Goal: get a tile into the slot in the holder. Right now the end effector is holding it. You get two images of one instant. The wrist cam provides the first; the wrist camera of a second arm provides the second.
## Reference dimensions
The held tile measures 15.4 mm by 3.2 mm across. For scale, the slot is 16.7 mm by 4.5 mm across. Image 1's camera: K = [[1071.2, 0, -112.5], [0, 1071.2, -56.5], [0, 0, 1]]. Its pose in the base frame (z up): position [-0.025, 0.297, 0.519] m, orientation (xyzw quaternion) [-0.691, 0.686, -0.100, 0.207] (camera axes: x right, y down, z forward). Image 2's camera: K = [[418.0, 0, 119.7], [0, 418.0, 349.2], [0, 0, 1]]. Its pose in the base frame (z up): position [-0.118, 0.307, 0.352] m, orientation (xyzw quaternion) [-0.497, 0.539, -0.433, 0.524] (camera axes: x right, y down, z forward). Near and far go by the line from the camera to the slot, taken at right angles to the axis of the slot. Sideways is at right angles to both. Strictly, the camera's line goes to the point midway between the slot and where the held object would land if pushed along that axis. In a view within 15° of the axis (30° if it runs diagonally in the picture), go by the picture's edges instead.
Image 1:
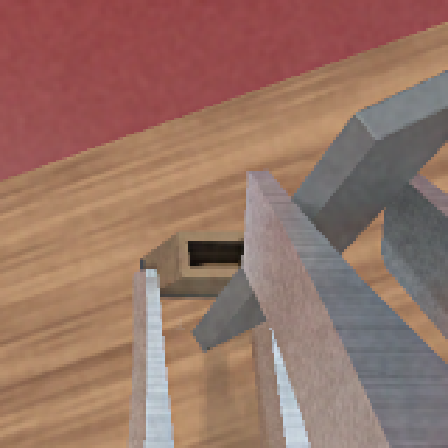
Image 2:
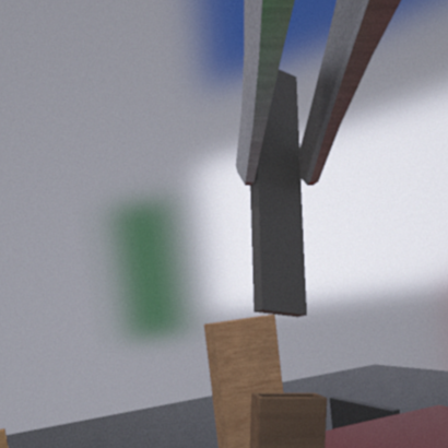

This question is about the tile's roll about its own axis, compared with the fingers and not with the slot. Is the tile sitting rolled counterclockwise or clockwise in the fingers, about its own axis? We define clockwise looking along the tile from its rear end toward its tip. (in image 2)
counterclockwise

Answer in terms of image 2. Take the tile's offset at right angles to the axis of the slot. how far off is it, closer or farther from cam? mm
closer, 15 mm

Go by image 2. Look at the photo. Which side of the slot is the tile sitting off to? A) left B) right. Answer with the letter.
A

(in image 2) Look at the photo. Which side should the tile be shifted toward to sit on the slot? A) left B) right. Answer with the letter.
B

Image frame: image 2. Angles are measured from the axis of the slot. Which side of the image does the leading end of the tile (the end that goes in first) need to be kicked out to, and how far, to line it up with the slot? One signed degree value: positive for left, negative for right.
4°

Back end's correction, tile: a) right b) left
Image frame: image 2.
a

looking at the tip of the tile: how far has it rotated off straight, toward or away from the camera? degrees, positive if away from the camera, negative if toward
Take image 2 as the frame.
-11°

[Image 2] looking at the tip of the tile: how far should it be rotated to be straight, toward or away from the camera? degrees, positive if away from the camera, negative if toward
+11°

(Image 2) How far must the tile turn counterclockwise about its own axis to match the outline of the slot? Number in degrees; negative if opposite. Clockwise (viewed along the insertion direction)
-24

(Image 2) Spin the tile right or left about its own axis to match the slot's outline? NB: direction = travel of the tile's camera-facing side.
left
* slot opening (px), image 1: x=237, y=253
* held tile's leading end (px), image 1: x=241, y=320
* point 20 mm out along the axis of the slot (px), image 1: x=273, y=234
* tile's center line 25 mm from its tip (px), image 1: x=292, y=260
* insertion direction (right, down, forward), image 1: [0.01, 0.41, 0.91]
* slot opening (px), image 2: x=288, y=395
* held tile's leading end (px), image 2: x=280, y=313
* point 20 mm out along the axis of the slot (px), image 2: x=290, y=328
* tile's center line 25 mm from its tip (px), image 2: x=277, y=221
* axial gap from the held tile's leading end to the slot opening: 24 mm
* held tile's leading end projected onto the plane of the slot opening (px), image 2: x=277, y=405
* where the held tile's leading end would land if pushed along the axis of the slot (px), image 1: x=199, y=334
